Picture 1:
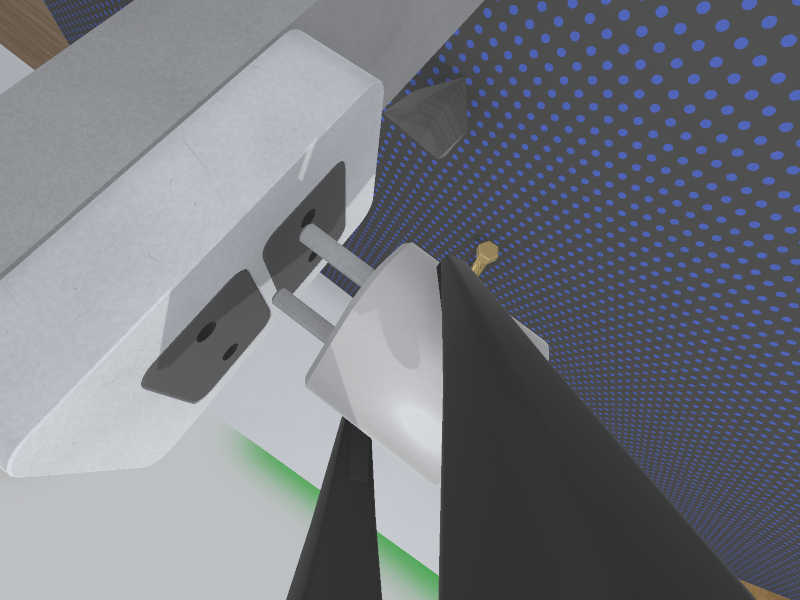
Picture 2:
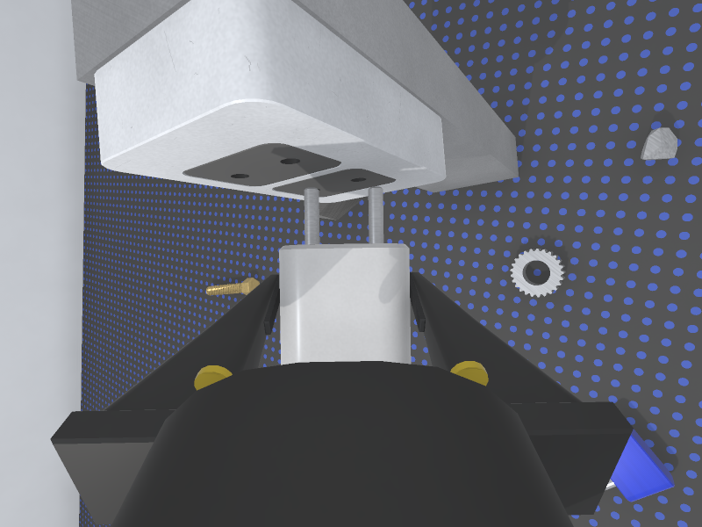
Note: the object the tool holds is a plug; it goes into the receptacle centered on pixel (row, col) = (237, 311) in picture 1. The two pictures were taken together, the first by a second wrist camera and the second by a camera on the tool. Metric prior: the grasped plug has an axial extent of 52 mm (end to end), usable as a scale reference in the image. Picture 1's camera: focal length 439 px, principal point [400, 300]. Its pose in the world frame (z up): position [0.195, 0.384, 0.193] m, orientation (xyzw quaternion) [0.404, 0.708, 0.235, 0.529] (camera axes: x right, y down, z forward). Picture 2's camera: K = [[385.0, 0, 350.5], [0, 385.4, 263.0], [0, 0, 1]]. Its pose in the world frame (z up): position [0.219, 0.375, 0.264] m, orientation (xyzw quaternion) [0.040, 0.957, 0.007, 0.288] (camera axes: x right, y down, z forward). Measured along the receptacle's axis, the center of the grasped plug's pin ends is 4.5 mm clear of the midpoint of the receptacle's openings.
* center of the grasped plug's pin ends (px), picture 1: [289, 264]
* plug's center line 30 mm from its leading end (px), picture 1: [403, 351]
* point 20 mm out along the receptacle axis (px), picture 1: [378, 283]
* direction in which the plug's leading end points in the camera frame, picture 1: [-0.80, -0.60, 0.05]
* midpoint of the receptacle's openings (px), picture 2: [334, 185]
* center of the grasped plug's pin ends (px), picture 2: [343, 188]
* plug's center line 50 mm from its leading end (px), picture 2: [346, 356]
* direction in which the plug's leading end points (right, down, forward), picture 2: [-0.02, -1.00, 0.00]
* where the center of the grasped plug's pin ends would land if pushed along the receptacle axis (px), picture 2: [342, 173]
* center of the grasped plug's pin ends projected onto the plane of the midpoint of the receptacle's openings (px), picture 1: [273, 253]
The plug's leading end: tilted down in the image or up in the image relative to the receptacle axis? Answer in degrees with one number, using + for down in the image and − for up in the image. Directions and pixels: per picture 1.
-2
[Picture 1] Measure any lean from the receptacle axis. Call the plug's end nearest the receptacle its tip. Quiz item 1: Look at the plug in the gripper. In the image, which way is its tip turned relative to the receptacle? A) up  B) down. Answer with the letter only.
A
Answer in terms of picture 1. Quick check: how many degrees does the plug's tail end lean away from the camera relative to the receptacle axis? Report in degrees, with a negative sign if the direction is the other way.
3
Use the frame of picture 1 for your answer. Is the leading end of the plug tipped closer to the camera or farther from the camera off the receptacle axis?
closer
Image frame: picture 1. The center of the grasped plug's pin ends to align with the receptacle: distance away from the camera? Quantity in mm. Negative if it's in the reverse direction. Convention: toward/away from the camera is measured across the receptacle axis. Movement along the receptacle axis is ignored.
14
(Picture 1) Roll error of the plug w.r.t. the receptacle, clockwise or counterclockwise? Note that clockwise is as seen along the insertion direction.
clockwise
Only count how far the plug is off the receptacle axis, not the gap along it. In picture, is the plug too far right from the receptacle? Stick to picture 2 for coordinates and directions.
Yes
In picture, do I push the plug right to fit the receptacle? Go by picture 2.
No
